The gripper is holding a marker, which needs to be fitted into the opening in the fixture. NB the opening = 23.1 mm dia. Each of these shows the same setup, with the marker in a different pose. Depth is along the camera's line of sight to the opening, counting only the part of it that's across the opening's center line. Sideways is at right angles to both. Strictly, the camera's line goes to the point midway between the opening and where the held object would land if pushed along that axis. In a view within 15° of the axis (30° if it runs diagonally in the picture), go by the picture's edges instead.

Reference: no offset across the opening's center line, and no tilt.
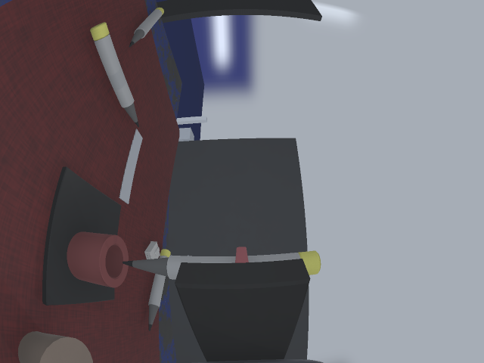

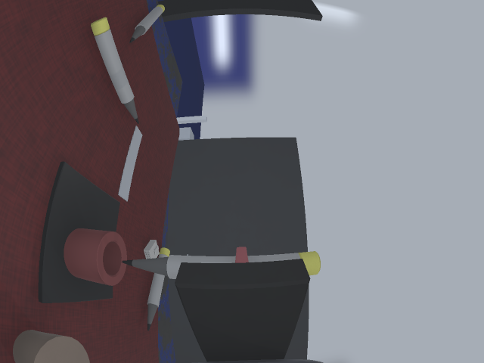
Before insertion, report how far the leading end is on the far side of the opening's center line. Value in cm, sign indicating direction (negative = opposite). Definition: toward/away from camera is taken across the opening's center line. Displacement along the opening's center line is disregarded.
0.35
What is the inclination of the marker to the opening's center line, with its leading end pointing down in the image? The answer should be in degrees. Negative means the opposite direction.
0
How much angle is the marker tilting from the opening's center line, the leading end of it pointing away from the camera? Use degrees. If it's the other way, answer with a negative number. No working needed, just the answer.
0
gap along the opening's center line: 0.52 cm

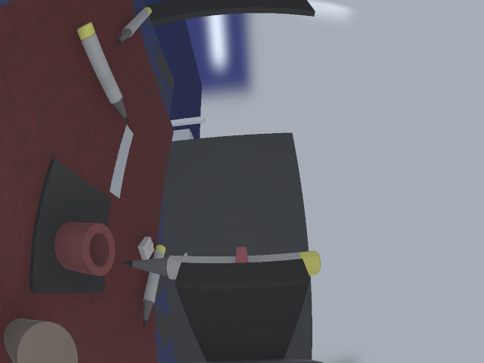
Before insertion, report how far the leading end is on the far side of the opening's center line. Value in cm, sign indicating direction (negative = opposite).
0.49
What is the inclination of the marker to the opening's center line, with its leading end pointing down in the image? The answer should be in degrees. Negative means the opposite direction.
-2
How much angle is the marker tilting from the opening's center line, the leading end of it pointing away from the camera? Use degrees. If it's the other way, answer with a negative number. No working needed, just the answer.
-1
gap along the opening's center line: 1.62 cm

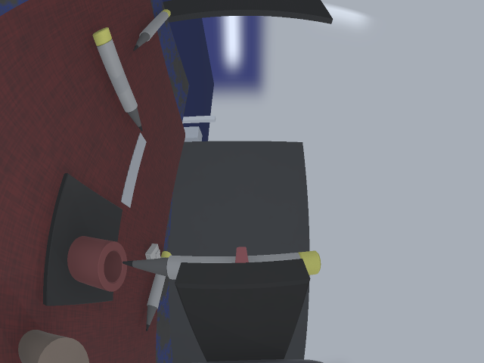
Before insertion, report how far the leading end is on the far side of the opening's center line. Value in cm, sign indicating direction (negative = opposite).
-0.46
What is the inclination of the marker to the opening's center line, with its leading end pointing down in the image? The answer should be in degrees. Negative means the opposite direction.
3
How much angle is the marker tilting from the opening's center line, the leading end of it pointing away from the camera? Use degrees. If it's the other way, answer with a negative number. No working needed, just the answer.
-1
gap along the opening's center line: 1.02 cm

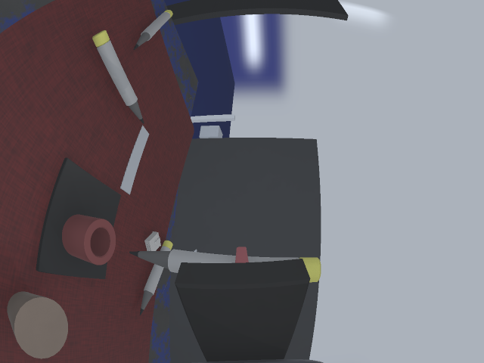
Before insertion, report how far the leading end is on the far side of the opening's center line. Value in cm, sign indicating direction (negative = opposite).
0.18
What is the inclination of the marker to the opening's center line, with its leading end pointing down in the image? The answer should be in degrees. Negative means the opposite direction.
0
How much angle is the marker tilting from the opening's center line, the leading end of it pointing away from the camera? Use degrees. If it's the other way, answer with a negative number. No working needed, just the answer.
0
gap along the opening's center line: 2.88 cm

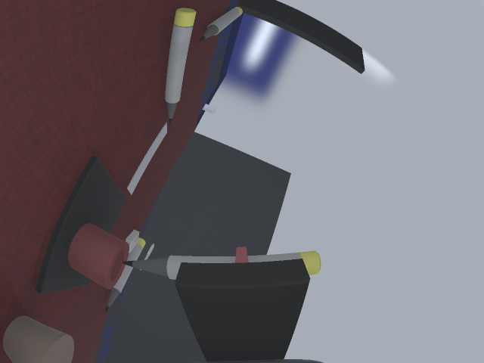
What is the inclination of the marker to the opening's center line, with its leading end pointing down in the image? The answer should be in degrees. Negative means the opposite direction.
16
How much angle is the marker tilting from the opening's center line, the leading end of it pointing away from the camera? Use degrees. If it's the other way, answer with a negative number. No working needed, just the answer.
19
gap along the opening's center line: 0.31 cm
